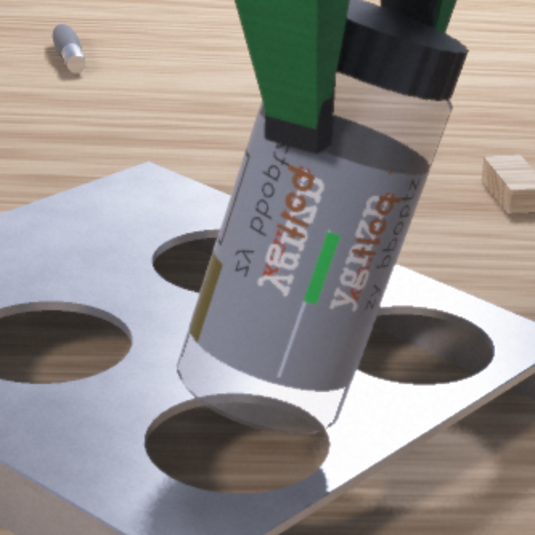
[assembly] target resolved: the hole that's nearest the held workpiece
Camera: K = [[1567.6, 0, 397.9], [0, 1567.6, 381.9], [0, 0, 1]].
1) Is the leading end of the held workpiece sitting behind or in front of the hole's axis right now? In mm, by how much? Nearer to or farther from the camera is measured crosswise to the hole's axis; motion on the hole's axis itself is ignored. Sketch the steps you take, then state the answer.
Bottom at [256, 396], hole at [238, 440]
Gap along the axis ≈ 15.1 mm
Pushed straight in, it lands at [254, 445]
Its miss has a component of 4.5 px toward the viewer
Scale that way ≈ 2.05 px/mm
Offset = 4.5 / 2.05 = 2.2 mm
Answer: in front, 2.2 mm

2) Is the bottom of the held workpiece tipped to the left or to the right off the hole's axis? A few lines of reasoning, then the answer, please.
Bottom at [256, 396]
50 mm back along its center line: [317, 220]
If it were straight, that would be at [262, 220]
The difference has a component of 55.5 px to the right
At about 4.08 px/mm, that's 55.5 / 4.08 = 13.6 mm
Its tail end leans asin(13.6 / 50) = 16° that way, so its bottom points to the left
Answer: left

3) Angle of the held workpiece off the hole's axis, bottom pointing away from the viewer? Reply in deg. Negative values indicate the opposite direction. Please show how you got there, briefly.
If it were straight, the held workpiece would be seen about 59° from end-on
It's seen about 68° from end-on
Its tail end leans 68 - 59 = 9° away from the viewer, so its bottom points toward the viewer
Answer: -9

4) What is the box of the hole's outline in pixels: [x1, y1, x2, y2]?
[144, 393, 330, 493]

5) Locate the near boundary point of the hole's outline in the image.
[236, 493]

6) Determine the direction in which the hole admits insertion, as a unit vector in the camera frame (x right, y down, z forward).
[-0.07, 0.86, 0.50]

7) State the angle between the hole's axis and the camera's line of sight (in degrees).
57°

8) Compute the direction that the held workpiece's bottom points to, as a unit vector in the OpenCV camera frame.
[-0.33, 0.88, 0.34]

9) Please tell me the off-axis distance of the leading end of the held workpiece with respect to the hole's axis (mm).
5.0 mm
